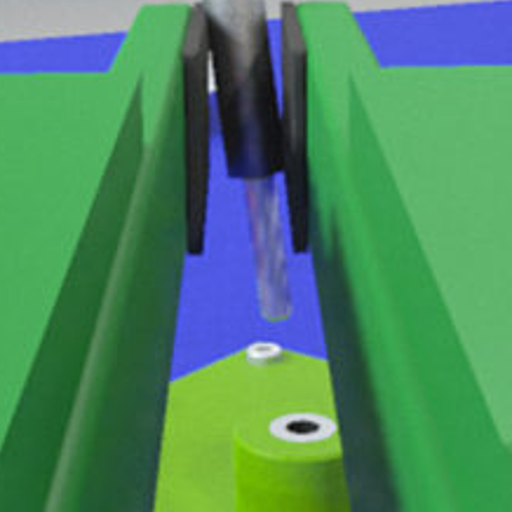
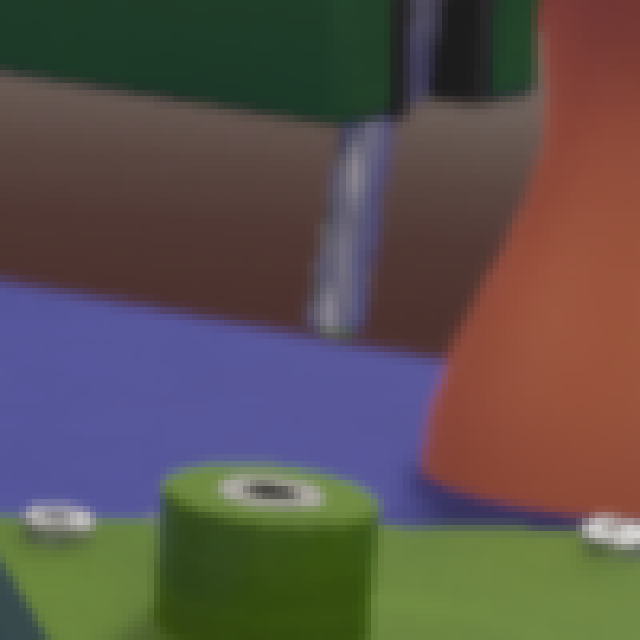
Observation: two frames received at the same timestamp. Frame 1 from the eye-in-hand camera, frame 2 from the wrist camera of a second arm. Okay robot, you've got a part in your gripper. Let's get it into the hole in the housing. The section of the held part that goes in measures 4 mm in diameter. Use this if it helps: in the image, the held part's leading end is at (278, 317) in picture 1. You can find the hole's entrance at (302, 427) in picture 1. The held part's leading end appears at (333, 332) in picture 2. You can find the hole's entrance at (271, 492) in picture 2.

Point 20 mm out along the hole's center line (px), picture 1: (299, 263)
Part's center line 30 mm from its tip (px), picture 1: (243, 74)
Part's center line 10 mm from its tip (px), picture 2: (356, 200)
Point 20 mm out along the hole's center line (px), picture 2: (291, 232)
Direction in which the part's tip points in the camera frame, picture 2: [-0.21, 0.94, 0.28]
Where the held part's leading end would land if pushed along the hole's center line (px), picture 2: (319, 495)
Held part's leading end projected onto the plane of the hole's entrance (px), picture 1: (280, 419)
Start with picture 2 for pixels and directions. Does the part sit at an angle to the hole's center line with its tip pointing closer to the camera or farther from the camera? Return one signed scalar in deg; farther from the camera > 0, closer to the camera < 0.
-4.7
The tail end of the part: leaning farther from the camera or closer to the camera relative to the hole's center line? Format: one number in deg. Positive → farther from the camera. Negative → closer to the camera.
4.7
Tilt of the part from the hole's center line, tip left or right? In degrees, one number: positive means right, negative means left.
-5.2
